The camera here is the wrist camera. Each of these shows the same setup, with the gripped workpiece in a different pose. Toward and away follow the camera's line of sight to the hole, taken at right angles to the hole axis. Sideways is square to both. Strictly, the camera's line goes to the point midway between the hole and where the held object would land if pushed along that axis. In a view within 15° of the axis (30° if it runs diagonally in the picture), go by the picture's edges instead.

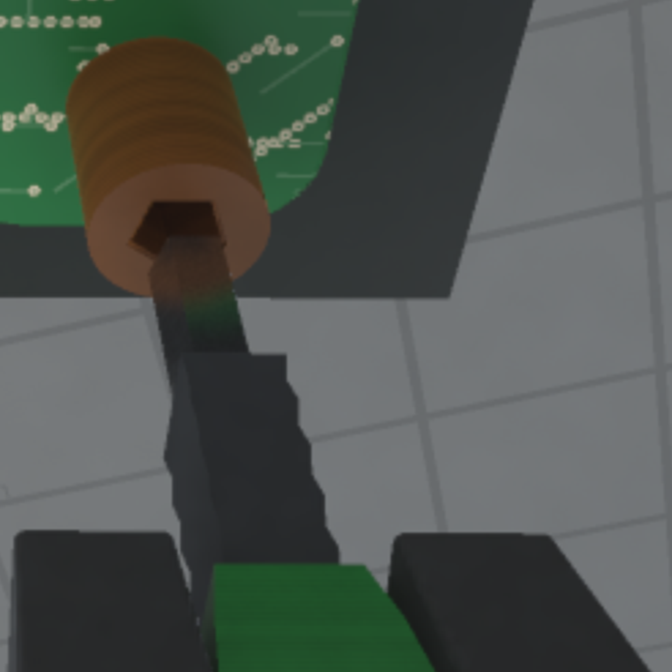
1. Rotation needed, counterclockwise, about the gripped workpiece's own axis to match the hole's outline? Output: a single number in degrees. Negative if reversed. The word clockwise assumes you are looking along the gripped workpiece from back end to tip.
0

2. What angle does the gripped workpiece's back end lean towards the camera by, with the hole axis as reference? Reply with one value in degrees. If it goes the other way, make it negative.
1

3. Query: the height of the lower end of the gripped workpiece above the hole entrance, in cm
0.18 cm

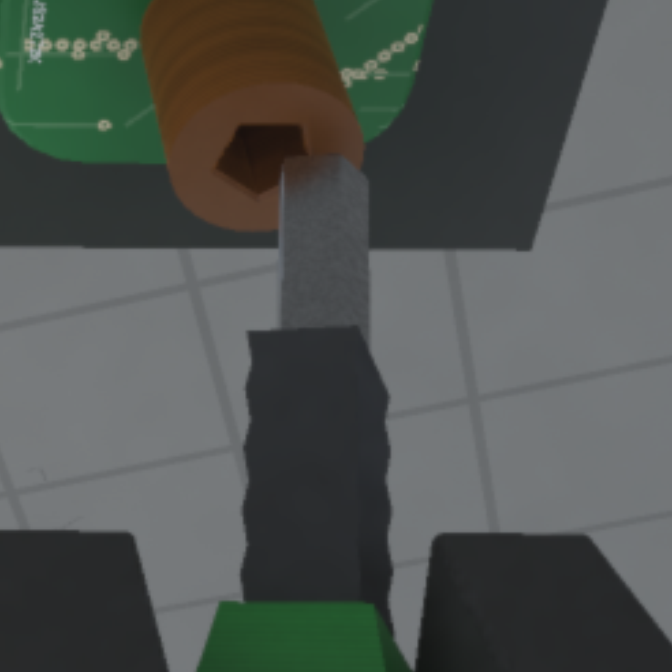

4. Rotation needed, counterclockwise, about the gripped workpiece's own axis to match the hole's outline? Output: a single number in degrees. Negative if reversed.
-23

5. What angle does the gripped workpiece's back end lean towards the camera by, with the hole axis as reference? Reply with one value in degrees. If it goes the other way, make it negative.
-16

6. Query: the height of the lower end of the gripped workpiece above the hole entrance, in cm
0.16 cm

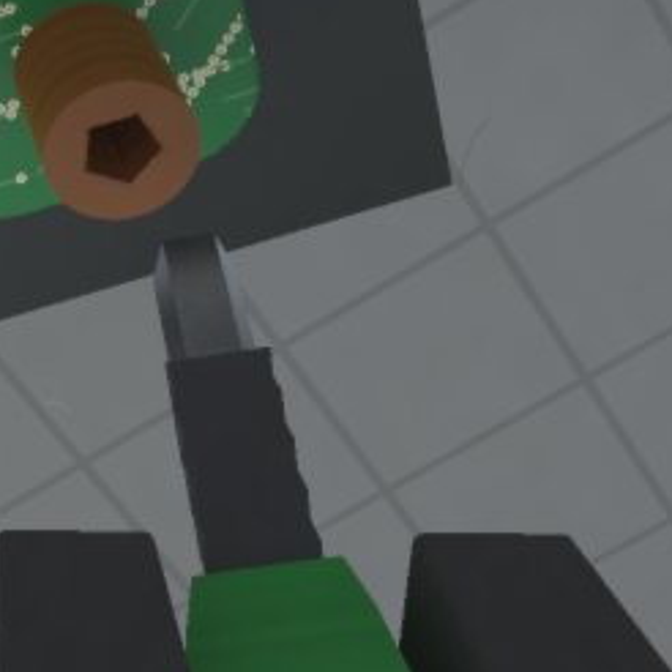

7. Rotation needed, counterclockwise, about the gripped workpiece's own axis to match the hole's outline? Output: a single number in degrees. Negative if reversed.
4

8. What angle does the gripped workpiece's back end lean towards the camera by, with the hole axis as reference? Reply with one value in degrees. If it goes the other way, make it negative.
-7

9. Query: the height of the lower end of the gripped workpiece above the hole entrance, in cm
2.20 cm

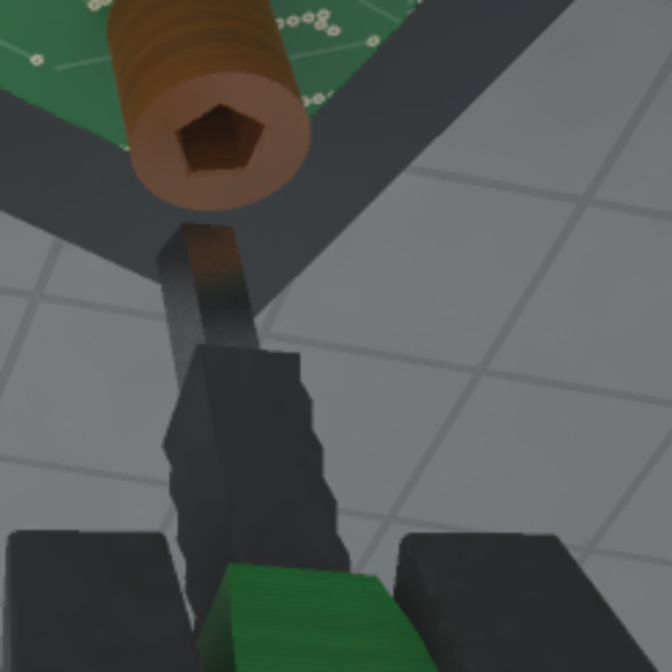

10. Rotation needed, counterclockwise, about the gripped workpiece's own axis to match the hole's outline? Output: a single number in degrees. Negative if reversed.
-24

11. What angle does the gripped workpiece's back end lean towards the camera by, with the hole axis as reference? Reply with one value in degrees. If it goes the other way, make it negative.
-2

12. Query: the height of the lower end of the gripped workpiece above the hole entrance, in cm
0.78 cm

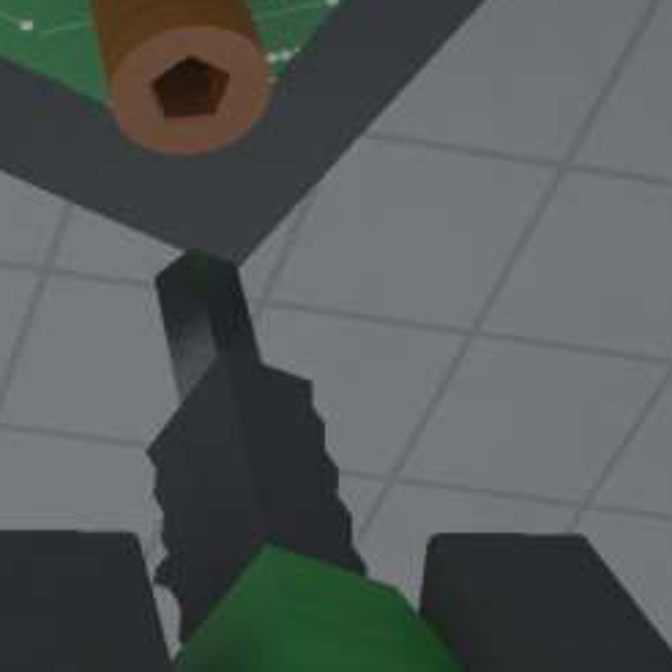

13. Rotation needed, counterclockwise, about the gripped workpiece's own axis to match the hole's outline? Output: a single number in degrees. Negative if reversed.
-5

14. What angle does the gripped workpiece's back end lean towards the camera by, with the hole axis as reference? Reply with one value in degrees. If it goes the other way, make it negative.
3

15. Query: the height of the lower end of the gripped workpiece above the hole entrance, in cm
2.27 cm

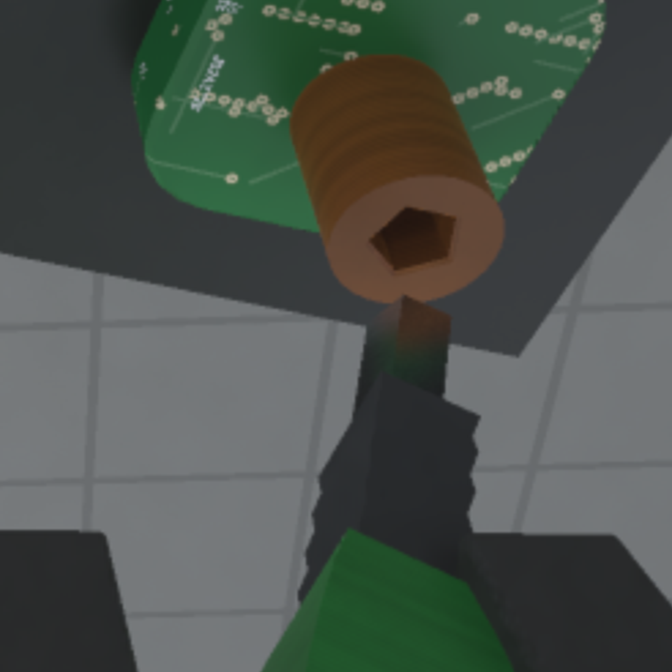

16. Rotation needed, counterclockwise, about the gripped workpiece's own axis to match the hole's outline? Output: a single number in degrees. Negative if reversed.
0

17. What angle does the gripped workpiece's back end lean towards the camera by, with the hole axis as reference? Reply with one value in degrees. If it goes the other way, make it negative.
17

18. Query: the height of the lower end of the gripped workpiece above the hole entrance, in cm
0.89 cm

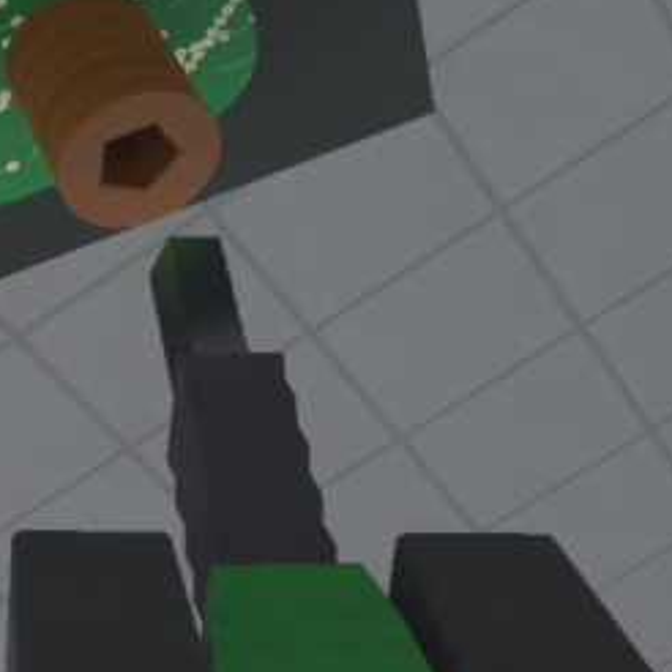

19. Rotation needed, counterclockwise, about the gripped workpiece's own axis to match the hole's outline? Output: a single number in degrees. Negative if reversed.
16

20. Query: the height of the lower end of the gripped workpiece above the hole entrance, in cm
1.26 cm

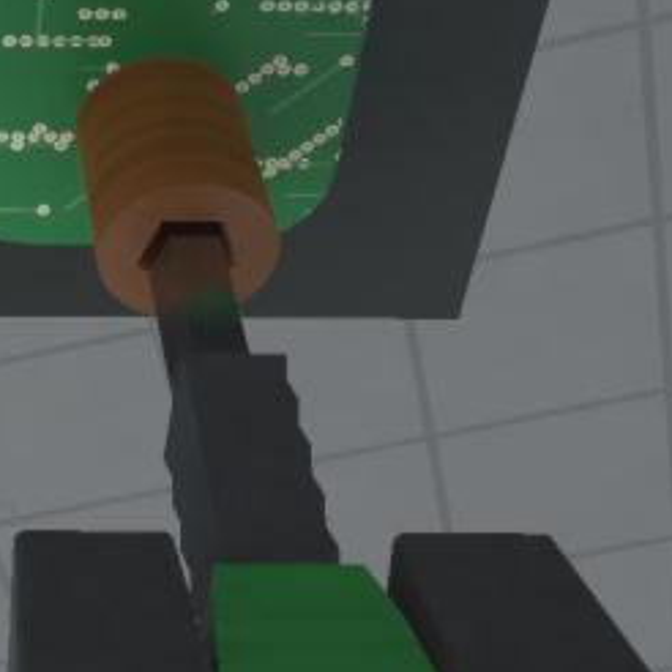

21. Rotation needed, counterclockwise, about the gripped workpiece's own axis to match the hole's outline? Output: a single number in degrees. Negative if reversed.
0

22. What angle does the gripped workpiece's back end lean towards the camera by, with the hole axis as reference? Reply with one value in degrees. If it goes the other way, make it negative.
0

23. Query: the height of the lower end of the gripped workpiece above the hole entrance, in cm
0.09 cm
